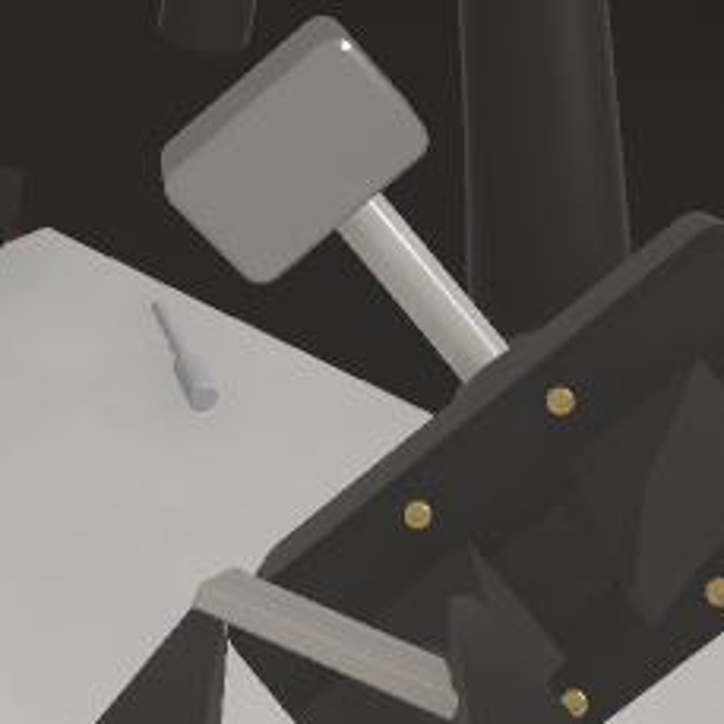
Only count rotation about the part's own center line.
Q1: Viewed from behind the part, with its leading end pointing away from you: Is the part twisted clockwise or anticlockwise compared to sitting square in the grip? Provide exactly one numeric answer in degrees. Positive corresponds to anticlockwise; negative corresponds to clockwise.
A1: -23
